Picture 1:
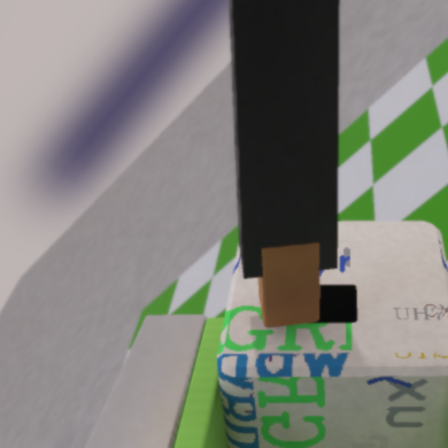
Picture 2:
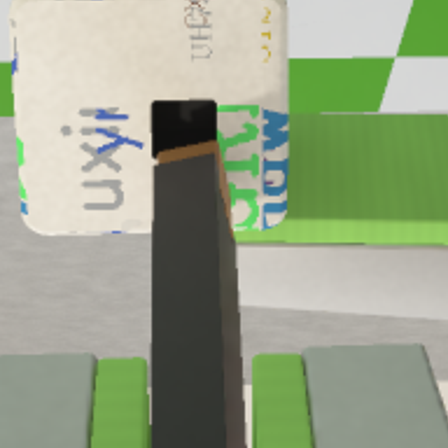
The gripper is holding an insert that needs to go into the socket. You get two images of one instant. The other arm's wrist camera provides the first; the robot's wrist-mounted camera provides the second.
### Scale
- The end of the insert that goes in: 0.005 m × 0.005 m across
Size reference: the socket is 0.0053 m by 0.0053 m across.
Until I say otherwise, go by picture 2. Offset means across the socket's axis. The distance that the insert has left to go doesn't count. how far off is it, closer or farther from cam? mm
farther, 4 mm
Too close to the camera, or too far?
Too far.
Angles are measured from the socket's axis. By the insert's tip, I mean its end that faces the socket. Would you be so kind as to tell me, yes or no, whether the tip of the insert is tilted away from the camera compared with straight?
Yes
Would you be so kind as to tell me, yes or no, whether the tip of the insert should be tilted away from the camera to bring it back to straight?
No
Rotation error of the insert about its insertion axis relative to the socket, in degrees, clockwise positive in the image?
-11.3
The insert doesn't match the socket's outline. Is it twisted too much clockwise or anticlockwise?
anticlockwise
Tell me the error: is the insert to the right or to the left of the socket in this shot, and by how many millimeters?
To the right, 1 millimeter
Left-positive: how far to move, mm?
1 mm
